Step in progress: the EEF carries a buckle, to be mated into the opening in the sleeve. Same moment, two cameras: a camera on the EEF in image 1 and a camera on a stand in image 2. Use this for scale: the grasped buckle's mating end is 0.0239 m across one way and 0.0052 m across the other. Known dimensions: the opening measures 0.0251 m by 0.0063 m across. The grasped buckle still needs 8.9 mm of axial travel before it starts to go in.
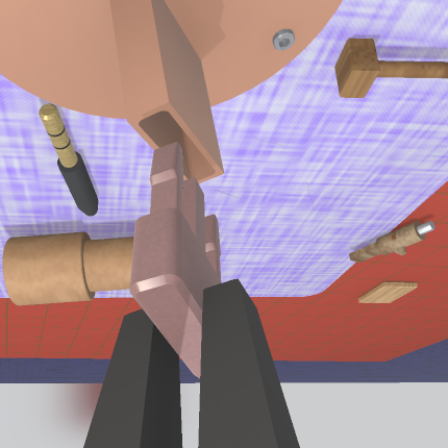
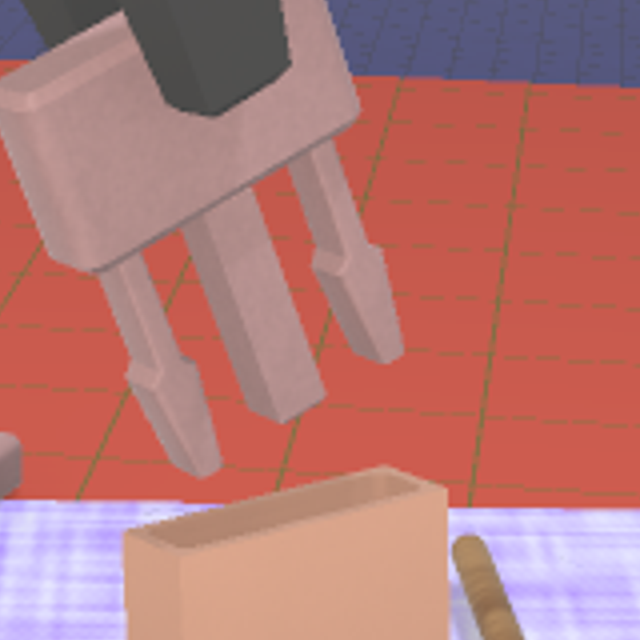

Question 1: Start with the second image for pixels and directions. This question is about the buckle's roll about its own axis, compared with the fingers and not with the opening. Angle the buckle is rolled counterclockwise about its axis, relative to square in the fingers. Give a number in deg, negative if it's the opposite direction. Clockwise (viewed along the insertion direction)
-3.7
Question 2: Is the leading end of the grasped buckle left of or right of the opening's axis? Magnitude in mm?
0.5 mm right
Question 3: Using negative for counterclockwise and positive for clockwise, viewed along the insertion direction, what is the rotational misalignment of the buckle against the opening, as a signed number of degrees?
+3.7°
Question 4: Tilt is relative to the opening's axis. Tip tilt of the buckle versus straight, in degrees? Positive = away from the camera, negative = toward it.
+11.7°
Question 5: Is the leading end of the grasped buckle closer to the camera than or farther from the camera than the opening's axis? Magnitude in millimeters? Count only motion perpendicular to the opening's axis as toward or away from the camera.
0.3 mm farther
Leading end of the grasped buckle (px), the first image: [187, 188]
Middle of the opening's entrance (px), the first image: [180, 149]
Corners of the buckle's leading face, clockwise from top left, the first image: [152, 150], [178, 141], [218, 221], [196, 228]
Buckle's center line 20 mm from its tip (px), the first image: [187, 261]
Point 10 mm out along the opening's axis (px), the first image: [187, 191]
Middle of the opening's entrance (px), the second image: [286, 509]
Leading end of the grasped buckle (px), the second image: [289, 407]
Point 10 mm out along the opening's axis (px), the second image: [282, 395]
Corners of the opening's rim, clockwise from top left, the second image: [141, 531], [382, 471], [427, 488], [183, 550]
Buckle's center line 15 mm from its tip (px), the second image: [232, 252]
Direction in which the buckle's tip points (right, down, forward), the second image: [0.35, 0.82, 0.45]
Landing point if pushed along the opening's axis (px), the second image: [292, 508]
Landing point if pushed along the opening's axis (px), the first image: [181, 151]
